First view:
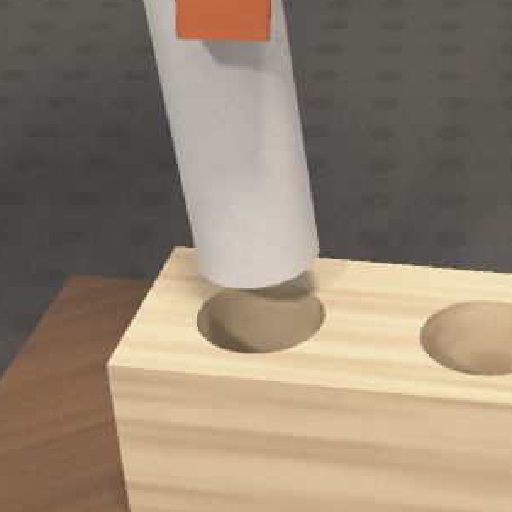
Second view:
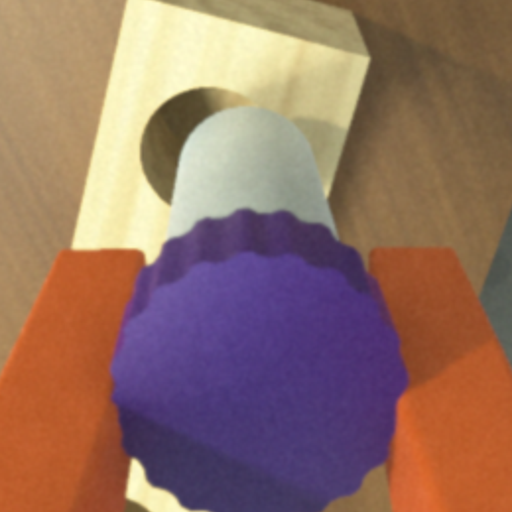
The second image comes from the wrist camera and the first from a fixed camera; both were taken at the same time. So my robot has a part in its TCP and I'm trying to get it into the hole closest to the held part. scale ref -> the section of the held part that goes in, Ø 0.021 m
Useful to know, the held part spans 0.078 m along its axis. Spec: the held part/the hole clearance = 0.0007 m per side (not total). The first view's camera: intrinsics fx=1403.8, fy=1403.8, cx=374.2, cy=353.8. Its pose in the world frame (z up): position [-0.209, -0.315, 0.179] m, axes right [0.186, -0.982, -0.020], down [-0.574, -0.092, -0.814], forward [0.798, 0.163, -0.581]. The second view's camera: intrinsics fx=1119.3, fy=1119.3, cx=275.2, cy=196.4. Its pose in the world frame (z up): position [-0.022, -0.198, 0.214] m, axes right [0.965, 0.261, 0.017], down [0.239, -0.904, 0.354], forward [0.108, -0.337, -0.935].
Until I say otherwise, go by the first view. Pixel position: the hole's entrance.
[260, 316]
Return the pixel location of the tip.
[260, 260]
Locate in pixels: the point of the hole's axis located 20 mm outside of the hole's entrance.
[252, 215]
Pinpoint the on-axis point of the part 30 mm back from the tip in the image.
[231, 101]
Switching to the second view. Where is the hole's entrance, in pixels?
[209, 154]
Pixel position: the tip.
[247, 172]
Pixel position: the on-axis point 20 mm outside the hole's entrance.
[203, 198]
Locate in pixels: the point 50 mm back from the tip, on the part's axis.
[253, 284]
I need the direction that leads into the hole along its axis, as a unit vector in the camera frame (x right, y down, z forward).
[-0.02, -0.35, 0.94]
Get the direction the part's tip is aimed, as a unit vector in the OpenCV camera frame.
[-0.04, -0.27, 0.96]
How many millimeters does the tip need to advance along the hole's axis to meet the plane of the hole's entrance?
7.5 mm
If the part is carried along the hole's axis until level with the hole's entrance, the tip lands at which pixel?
[247, 156]
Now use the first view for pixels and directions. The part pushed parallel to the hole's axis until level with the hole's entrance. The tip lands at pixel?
[262, 296]
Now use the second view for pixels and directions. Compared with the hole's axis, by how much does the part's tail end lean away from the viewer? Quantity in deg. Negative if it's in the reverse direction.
-5.0
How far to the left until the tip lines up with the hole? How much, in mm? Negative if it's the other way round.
+6.1
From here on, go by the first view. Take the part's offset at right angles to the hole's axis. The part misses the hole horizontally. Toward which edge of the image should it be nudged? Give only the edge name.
left
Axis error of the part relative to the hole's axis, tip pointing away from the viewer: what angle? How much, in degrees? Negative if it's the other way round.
-1.4
